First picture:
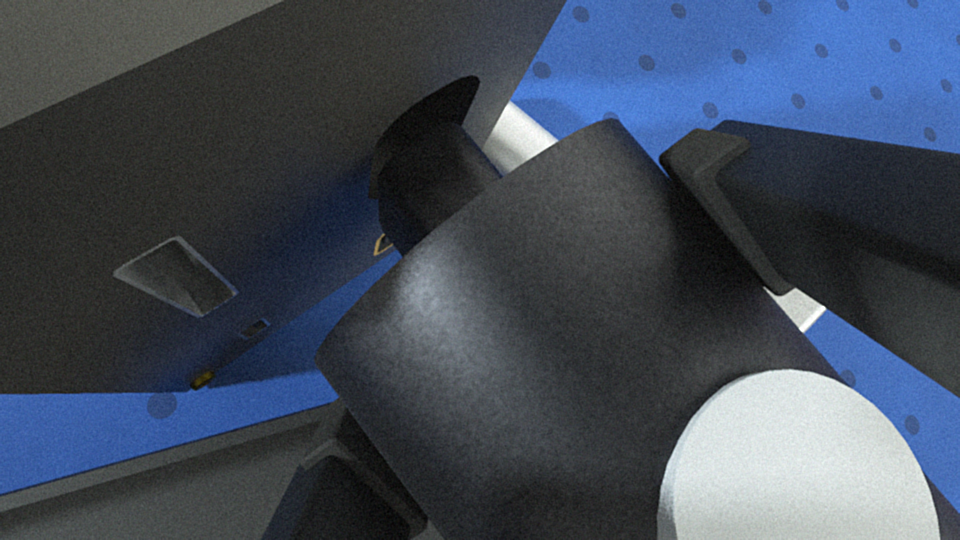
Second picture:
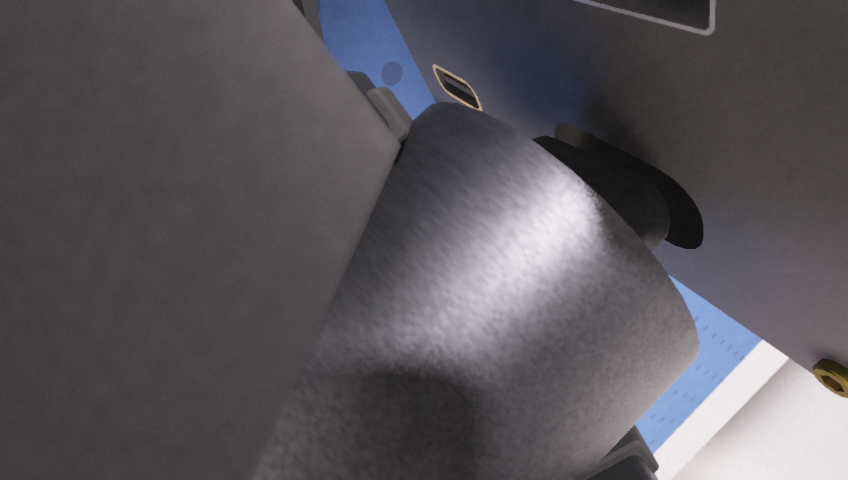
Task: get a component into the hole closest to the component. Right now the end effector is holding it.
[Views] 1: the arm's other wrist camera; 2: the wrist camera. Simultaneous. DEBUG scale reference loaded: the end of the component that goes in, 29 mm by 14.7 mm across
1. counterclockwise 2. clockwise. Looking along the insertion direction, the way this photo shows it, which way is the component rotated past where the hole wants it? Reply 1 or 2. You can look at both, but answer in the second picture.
1

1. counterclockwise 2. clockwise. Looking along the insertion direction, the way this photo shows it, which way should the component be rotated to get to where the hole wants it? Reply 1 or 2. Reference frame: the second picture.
2

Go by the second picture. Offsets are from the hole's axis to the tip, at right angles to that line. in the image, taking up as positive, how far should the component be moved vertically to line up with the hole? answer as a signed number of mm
-2.8 mm

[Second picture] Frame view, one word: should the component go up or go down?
down

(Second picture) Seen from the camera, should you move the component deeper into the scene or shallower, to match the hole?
Deeper

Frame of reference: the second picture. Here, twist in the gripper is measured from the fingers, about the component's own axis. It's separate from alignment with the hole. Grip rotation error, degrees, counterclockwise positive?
-30°

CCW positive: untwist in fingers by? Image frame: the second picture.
+30°

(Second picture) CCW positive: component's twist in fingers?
-30°

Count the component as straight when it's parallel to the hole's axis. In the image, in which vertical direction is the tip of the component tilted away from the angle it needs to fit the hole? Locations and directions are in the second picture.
Up

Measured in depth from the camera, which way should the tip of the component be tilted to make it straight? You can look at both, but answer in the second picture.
Toward the camera
